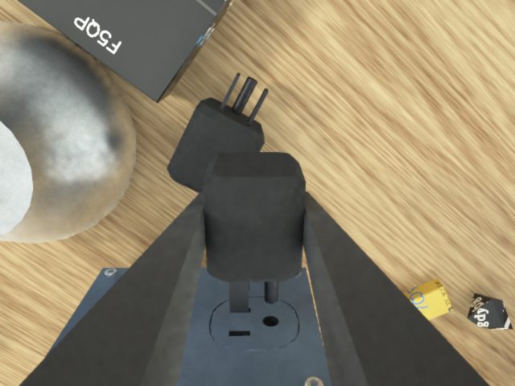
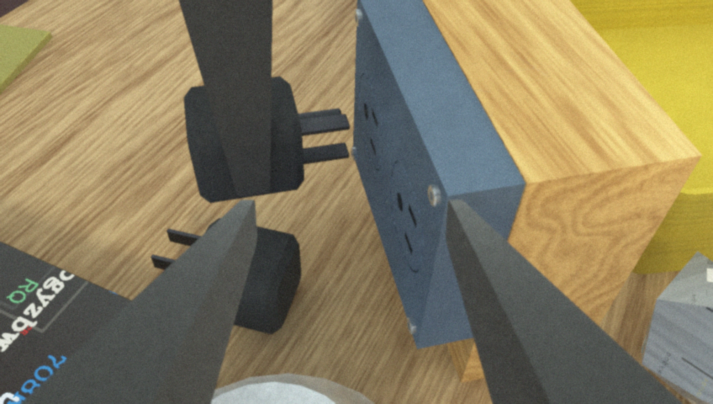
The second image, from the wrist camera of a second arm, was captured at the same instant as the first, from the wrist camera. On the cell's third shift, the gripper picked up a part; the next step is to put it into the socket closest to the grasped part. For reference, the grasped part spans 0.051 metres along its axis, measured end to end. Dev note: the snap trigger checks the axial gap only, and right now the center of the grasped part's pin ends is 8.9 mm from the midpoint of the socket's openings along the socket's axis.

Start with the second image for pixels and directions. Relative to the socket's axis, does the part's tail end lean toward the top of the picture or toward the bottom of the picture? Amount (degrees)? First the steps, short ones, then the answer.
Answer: Tip at [344, 126]
50 mm back along its center line: [193, 146]
If it were straight, that would be at [193, 146]
The difference has a component of 0.0 px toward the bottom of the picture
At about 3.12 px/mm, that's 0.0 / 3.12 = 0.0 mm
Its tail end leans asin(0.0 / 50) = 0° that way
Final answer: 0°
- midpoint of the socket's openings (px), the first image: [254, 321]
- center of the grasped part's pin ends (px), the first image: [254, 300]
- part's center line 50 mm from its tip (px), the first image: [254, 165]
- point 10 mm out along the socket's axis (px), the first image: [254, 298]
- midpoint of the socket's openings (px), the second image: [370, 122]
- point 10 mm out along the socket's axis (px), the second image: [341, 126]
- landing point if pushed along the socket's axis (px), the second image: [370, 122]
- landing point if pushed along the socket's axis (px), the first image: [254, 321]
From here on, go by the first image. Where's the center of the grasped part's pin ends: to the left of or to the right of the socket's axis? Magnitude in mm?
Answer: 0.0 mm
